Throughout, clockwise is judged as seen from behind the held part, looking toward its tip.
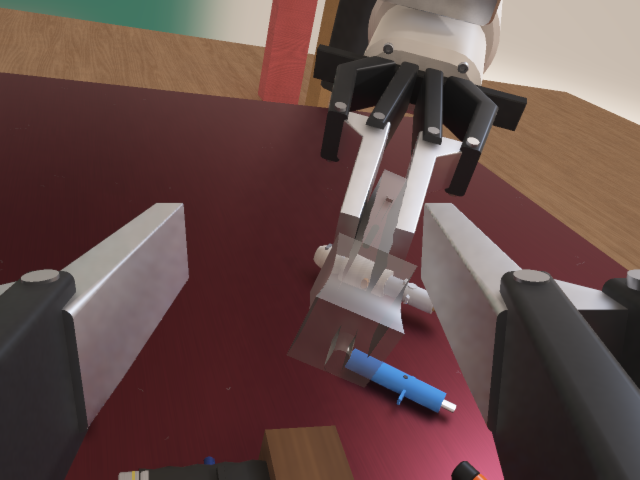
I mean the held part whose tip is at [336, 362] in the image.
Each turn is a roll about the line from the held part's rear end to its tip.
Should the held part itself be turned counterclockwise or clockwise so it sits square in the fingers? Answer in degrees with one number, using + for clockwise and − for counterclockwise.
+10

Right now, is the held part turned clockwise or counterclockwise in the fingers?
Counterclockwise
